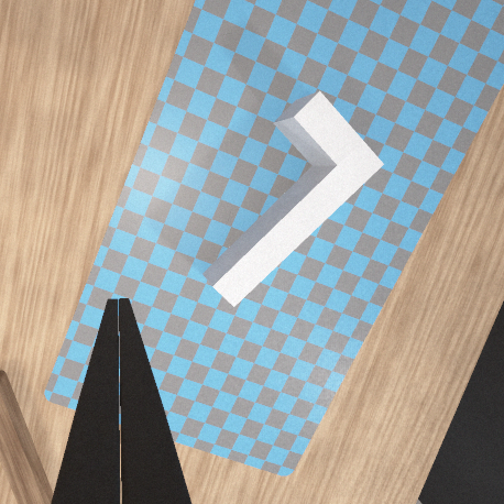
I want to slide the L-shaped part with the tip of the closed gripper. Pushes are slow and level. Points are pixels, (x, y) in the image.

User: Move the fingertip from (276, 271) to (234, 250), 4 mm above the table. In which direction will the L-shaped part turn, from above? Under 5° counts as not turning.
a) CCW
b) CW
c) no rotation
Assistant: b
